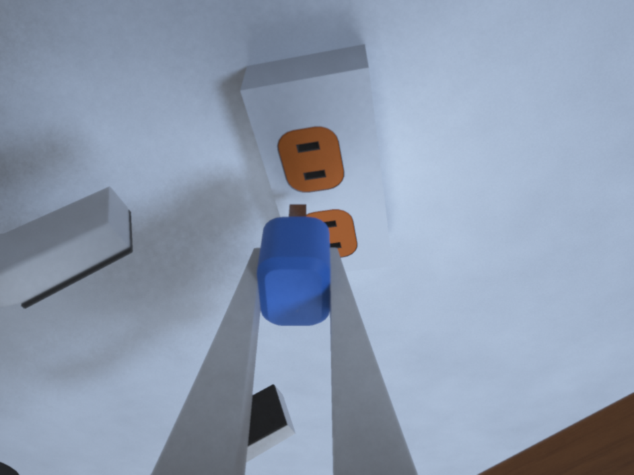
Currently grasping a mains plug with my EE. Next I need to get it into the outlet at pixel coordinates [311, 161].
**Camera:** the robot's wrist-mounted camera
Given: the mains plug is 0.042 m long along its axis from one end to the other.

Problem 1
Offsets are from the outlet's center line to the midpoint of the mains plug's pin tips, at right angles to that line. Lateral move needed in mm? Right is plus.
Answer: 3.9 mm

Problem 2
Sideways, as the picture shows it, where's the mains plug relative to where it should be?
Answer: Too far left

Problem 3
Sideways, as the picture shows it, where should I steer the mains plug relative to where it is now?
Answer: Further right

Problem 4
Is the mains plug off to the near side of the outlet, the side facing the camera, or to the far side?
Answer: far

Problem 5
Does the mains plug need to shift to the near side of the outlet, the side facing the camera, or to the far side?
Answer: near

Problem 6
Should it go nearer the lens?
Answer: Yes

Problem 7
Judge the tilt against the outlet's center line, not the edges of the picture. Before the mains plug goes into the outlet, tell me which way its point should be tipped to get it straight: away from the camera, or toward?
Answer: Toward

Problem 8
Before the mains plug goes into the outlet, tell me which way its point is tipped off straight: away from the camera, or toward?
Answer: Away

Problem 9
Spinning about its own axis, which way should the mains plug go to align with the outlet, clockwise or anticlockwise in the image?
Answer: It should go anticlockwise.

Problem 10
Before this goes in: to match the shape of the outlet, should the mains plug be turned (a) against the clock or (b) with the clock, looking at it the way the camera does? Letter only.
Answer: a

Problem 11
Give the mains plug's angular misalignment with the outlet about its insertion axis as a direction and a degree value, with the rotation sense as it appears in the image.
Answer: clockwise 11 deg
